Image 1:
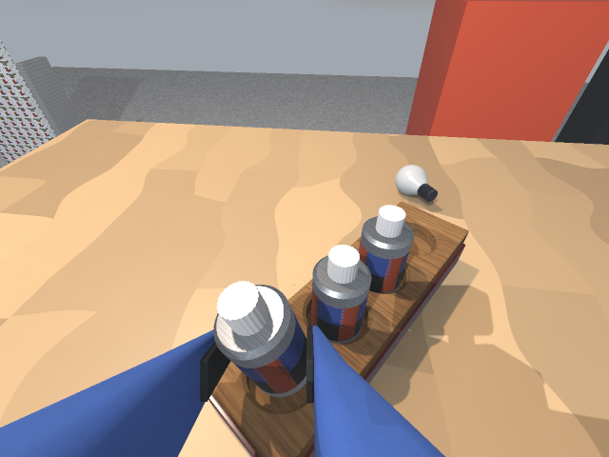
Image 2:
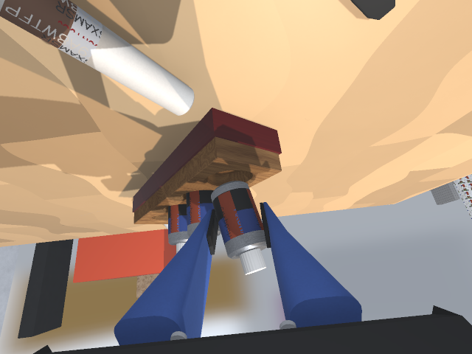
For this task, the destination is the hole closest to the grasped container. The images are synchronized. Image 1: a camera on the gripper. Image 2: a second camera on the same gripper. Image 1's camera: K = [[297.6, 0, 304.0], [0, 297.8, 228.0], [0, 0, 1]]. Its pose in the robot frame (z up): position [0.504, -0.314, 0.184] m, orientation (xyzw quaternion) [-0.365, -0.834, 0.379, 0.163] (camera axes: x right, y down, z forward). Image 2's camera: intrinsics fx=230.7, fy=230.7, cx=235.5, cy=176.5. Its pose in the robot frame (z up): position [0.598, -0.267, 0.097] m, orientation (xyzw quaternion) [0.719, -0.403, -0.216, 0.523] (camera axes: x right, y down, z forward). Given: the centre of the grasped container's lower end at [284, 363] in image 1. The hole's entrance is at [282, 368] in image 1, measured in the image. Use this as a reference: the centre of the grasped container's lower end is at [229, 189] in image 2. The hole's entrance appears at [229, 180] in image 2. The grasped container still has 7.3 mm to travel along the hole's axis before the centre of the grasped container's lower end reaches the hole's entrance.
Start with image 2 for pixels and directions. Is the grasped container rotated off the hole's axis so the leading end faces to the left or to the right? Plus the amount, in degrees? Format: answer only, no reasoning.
Left, 11°

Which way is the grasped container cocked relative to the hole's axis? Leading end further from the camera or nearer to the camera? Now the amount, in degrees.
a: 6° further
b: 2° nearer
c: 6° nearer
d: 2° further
a

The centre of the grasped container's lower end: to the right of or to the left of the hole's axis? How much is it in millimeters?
Left, 1.3 mm
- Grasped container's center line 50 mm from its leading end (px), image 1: [248, 313]
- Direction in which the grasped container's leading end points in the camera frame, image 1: [0.21, 0.68, 0.71]
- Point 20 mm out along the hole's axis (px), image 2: [232, 205]
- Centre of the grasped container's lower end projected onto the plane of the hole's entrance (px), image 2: [228, 180]
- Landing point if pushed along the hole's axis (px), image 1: [284, 370]
